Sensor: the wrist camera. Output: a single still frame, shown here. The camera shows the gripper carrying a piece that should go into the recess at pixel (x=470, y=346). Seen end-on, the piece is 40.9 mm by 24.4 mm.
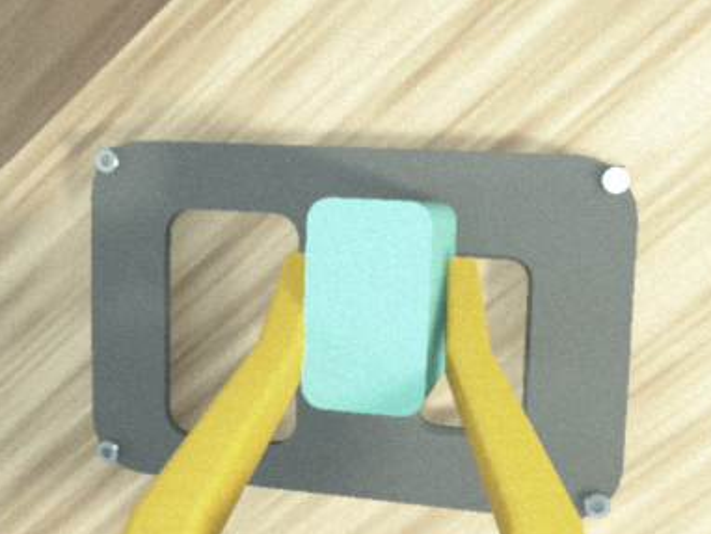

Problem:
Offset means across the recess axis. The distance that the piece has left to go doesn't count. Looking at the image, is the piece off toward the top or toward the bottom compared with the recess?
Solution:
It's off toward the top of the image.

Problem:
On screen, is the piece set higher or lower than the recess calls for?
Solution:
higher

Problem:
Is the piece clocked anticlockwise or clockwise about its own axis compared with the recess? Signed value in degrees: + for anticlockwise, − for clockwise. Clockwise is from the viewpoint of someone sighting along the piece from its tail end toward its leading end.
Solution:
0.0

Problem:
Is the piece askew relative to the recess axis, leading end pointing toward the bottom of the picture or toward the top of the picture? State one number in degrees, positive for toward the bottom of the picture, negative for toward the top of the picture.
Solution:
+2.4

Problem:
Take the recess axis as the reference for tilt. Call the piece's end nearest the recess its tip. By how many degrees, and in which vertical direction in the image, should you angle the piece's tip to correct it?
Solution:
2.4° up

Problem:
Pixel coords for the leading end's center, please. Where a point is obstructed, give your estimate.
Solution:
(401, 287)

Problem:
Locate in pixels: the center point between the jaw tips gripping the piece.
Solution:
(382, 273)

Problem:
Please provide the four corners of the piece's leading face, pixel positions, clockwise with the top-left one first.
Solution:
(354, 197), (456, 202), (449, 378), (348, 369)

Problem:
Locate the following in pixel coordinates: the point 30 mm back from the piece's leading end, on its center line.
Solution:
(366, 306)

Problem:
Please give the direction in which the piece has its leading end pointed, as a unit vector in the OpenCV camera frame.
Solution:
[0.17, -0.04, 0.99]

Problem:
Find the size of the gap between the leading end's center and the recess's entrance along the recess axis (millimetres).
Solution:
3 mm

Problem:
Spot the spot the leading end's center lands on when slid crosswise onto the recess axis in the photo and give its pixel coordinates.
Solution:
(469, 349)

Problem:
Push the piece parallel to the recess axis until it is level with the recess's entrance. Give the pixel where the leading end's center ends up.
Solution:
(404, 285)

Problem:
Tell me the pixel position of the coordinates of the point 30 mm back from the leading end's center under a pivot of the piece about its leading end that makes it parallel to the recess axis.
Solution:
(367, 312)

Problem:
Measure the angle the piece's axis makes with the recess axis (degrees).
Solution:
2.4°
